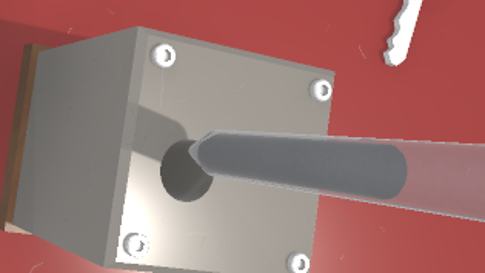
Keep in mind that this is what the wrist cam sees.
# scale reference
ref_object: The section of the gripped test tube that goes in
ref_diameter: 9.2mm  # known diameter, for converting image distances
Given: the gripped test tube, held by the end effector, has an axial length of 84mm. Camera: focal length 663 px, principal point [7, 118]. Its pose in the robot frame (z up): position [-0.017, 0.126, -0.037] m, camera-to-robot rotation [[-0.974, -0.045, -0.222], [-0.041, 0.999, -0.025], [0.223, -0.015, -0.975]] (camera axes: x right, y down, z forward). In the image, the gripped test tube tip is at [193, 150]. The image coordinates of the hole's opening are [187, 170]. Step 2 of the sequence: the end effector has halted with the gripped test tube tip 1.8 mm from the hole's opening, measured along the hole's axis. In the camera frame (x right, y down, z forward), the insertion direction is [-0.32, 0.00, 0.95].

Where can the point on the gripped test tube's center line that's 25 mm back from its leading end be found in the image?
[278, 160]
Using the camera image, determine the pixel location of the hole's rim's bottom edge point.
[184, 202]
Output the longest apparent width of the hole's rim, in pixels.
63 px
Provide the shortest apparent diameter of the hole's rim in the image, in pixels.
54 px
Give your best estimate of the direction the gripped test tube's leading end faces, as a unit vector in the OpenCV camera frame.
[-0.31, -0.02, 0.95]
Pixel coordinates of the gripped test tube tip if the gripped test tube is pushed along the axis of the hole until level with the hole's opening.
[188, 150]
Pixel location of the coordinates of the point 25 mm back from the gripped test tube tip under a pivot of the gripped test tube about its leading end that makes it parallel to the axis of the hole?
[278, 157]
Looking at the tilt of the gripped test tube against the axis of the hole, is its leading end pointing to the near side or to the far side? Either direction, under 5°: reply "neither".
neither
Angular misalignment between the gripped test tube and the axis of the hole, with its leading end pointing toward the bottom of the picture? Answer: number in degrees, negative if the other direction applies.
-1
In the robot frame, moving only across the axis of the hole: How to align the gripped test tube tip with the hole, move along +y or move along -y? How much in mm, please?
+y, 4.3 mm
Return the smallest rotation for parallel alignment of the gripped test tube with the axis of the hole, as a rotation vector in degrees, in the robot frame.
[1, 0, 0]
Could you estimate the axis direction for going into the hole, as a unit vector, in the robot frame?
[0.10, -0.01, -1.00]
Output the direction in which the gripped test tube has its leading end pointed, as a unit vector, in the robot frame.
[0.10, -0.03, -1.00]
